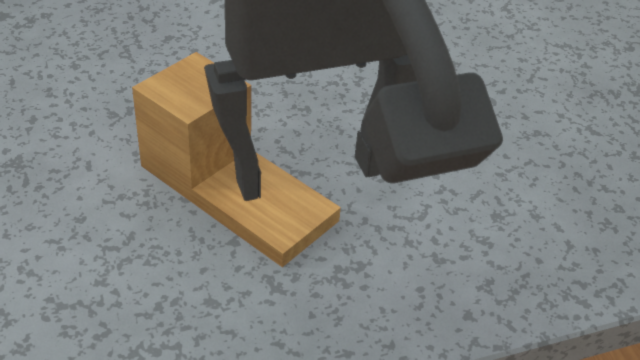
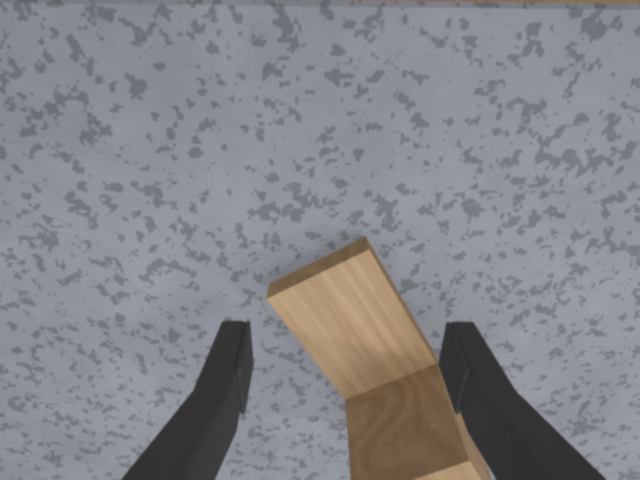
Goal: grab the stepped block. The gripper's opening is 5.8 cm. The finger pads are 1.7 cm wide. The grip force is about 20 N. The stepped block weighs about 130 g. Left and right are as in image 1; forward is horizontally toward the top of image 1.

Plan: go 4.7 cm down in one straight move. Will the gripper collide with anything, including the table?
No.
